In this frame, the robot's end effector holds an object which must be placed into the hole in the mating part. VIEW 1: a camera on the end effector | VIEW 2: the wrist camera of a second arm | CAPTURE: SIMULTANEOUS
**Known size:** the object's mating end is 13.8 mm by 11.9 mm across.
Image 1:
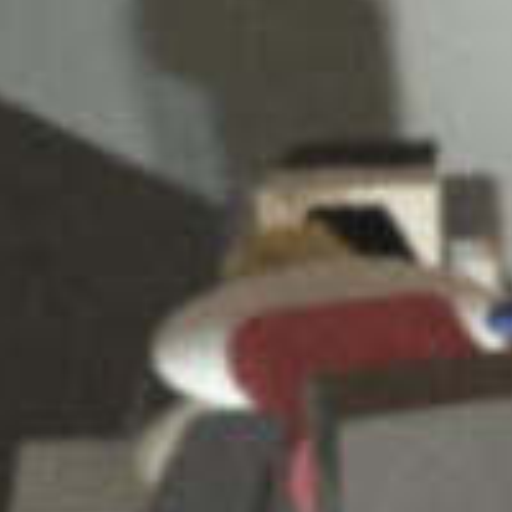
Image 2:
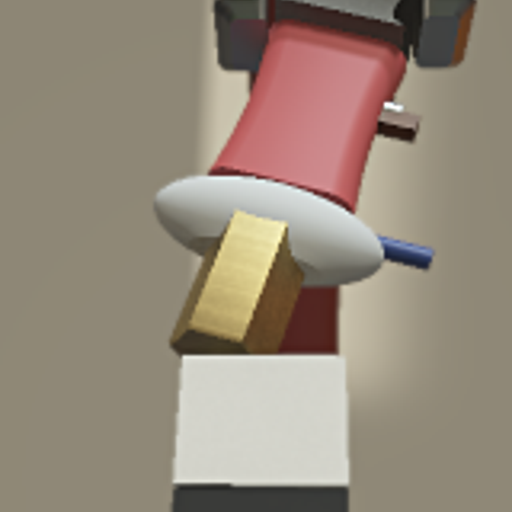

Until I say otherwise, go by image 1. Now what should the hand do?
Tilt the object's tail end 17° left and 3° up in the image, pivoting on its tip. Move the object 6 mm right. Then slide it straight in.
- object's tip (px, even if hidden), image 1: [288, 279]
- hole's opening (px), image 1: [350, 267]
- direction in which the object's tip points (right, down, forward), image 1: [-0.34, -0.28, 0.90]
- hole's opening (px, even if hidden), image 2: [265, 394]
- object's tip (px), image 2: [217, 359]
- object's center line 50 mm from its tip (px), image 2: [327, 78]
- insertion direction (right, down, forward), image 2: [0.00, 0.89, -0.46]
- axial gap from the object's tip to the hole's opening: 5 mm
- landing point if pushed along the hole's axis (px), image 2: [216, 393]
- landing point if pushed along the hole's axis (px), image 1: [293, 270]
